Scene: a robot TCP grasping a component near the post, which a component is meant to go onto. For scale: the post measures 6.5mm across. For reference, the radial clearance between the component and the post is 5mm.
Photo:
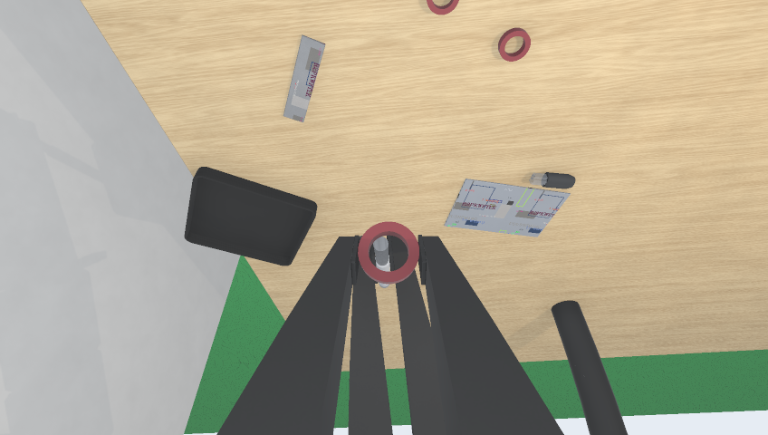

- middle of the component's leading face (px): [388, 254]
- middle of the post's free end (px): [380, 243]
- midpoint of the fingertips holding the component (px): [388, 245]
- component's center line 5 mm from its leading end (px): [388, 251]
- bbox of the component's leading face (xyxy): [359, 225, 418, 284]
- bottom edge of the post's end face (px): [380, 251]
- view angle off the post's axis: 13°
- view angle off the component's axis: 11°
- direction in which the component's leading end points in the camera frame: [0.01, 0.29, 0.96]
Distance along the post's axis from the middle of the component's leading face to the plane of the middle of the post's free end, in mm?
Hard to tell from nearly end-on: roughly 0 to 13 mm. A look from the side would settle it.
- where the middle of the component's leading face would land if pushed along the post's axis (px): [388, 255]
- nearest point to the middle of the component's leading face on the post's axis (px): [380, 242]
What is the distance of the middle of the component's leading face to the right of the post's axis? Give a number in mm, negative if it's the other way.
3.3
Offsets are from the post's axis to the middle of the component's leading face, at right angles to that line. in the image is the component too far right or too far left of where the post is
too far right
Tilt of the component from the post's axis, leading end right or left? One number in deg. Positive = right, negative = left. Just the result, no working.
0
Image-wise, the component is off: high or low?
Low
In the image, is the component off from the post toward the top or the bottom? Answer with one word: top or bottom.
bottom
